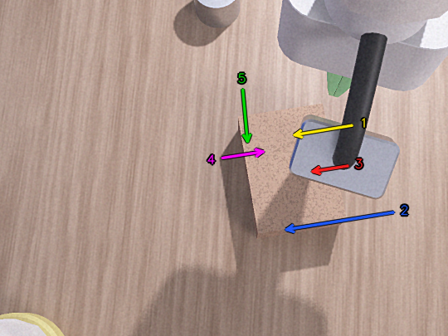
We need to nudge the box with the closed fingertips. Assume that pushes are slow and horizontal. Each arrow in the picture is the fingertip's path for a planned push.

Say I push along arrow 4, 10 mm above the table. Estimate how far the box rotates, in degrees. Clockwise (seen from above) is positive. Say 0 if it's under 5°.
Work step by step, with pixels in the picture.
The push goes from (222, 157) to (262, 151).
In the picture, it goes mostly right.
The center of mass is at (289, 171).
The push's line passes above the center of mass.
Pushing right, above the center of mass, turns it clockwise.
Answer: 17
